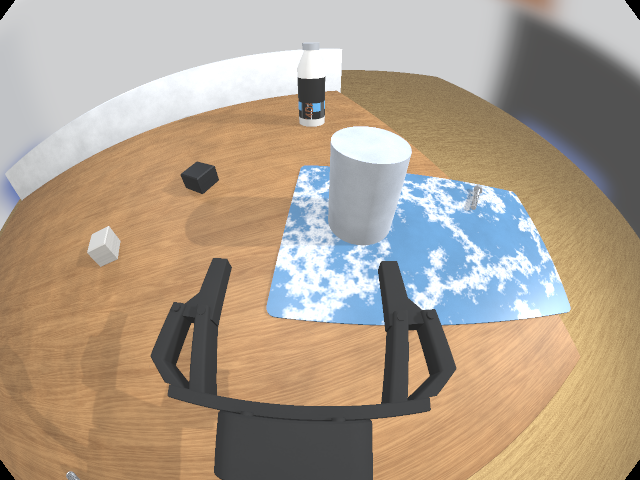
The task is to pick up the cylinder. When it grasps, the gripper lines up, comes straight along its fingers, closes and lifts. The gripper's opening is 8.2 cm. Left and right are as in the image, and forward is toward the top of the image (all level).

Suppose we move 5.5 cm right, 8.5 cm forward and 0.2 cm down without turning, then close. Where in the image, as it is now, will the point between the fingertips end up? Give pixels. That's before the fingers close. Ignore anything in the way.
(378, 176)

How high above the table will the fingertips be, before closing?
8.0 cm

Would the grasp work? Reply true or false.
false
